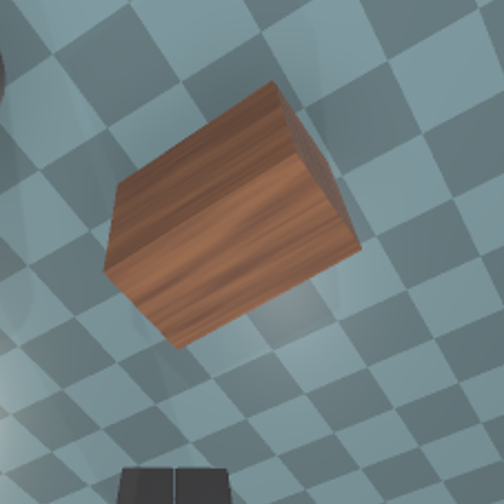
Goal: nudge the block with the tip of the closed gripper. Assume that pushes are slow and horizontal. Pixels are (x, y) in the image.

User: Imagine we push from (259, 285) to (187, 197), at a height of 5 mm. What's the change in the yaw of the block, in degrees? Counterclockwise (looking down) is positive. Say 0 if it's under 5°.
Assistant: -36
